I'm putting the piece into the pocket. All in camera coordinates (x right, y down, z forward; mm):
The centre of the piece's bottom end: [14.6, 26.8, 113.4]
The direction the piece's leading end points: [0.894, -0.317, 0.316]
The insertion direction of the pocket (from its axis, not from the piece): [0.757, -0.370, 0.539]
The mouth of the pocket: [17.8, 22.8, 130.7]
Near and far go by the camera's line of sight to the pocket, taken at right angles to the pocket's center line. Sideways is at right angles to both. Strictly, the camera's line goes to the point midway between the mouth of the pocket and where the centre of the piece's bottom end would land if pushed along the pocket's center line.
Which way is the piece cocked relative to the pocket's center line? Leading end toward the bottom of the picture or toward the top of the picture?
Down
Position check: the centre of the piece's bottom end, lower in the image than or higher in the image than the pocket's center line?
Lower
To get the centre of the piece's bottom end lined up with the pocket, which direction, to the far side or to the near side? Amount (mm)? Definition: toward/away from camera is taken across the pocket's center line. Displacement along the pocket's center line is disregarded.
Far side, 11 mm
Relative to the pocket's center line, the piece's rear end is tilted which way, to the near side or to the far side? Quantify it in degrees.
Far side, 11.8°
